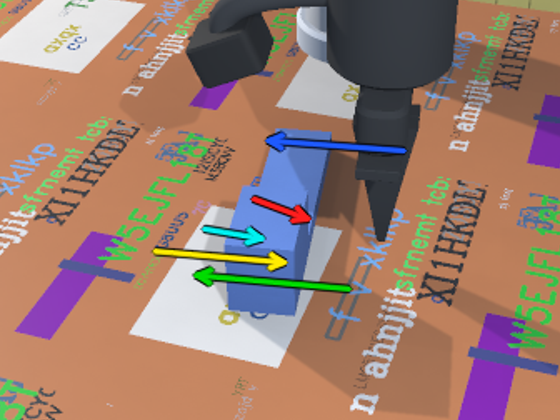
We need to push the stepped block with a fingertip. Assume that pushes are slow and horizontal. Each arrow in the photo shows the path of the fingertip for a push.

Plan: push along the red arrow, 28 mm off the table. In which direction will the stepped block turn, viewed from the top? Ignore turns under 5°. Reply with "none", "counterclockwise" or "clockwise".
none

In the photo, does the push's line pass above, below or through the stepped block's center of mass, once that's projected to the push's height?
Through it

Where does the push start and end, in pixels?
From (253, 199) to (307, 218)
